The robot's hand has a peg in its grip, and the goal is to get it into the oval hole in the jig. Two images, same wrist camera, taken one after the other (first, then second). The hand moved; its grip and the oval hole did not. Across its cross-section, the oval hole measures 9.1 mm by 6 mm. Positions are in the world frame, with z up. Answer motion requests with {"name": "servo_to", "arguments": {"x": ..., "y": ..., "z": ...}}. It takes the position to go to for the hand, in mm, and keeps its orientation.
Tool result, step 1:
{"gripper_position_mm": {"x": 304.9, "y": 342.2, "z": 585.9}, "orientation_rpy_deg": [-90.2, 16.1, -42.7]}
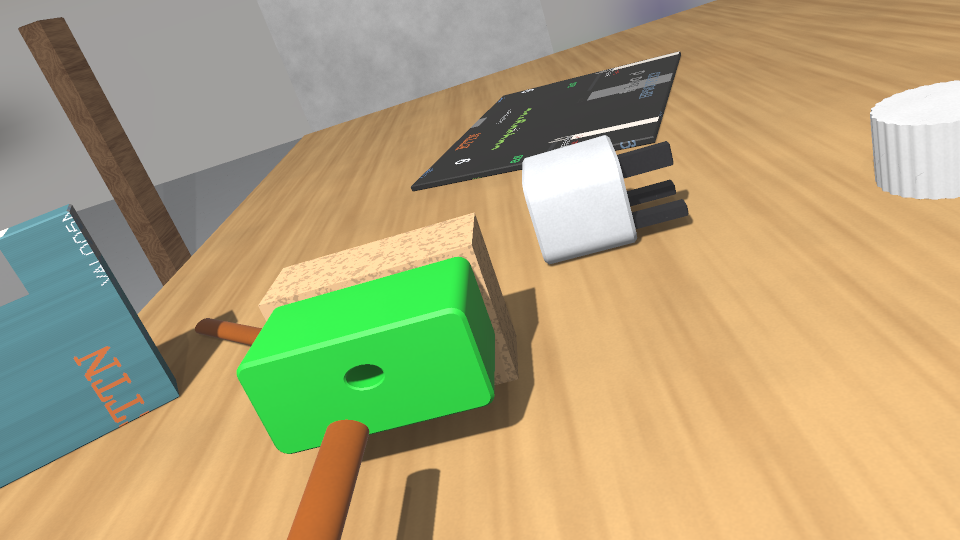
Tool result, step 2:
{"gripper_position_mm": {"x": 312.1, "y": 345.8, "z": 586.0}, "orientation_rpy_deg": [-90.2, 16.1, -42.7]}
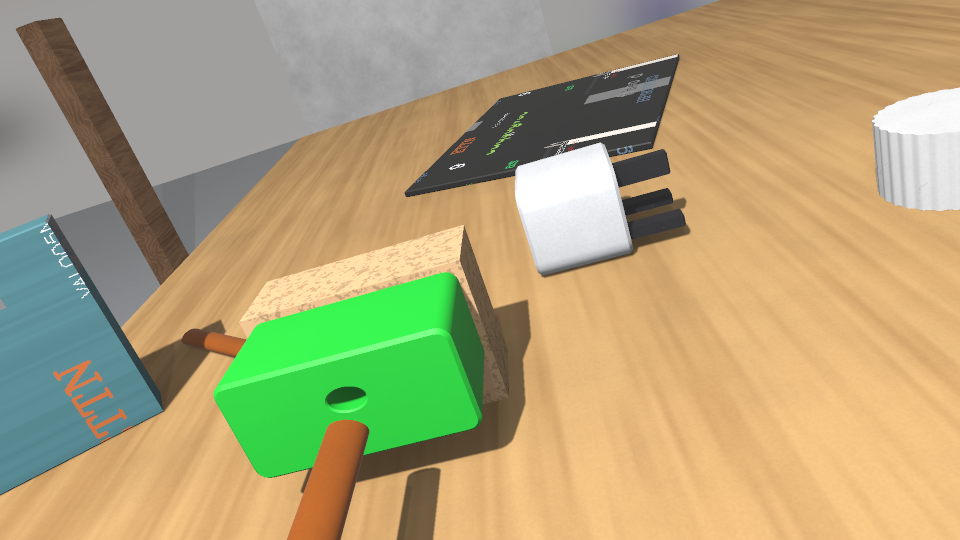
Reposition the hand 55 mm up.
{"name": "servo_to", "arguments": {"x": 312.1, "y": 345.8, "z": 641.0}}
